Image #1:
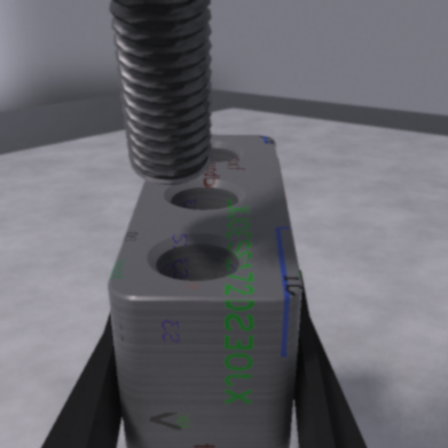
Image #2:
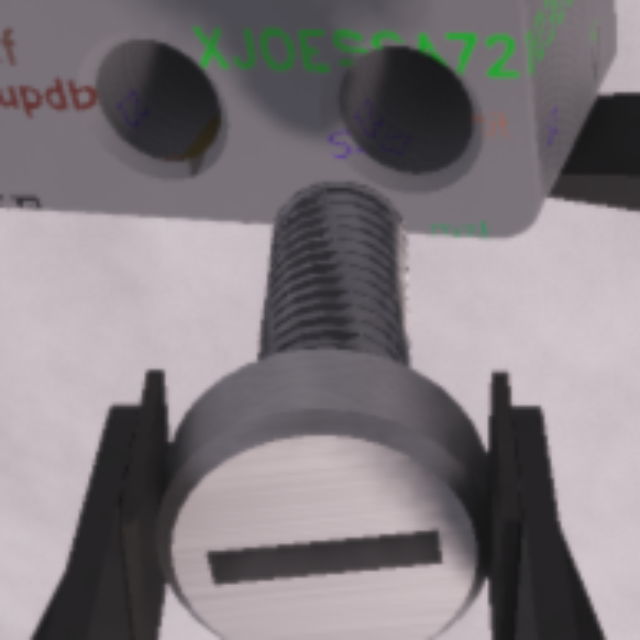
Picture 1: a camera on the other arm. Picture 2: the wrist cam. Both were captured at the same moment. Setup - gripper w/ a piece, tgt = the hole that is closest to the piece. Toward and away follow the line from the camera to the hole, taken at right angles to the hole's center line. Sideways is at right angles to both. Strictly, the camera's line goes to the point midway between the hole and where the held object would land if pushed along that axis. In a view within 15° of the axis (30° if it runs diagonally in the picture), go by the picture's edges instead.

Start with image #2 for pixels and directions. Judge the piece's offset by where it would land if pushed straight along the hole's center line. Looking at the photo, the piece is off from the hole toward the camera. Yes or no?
No
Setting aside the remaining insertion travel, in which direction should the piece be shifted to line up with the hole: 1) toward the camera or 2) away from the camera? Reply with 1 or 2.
1
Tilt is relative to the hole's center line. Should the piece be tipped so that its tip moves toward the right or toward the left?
Its tip should move toward the right.
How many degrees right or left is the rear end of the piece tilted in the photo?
14° right.
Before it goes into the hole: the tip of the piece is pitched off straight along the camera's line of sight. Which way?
Away from the lens
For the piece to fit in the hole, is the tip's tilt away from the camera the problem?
Yes
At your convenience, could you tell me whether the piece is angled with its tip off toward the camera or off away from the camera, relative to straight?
Away
